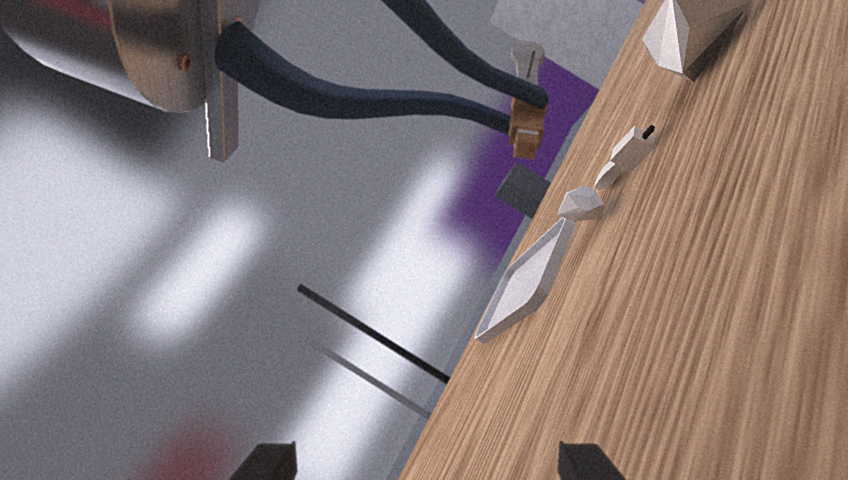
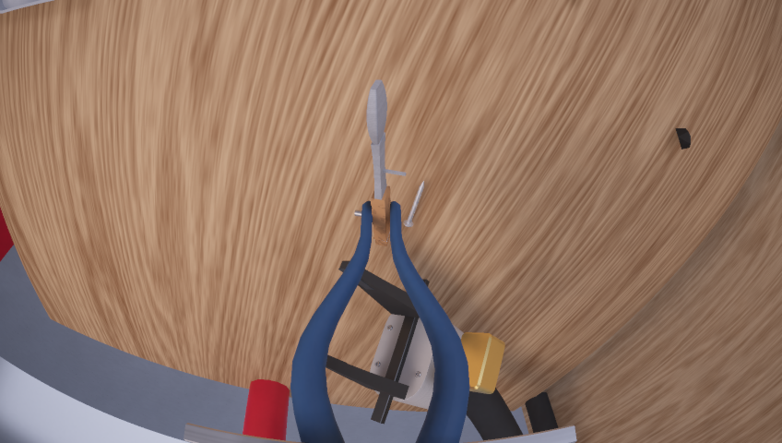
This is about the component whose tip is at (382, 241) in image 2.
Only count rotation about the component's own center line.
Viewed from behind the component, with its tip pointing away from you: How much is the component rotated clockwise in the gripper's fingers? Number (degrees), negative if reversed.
15
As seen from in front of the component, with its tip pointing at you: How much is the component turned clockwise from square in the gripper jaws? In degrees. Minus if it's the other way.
-15
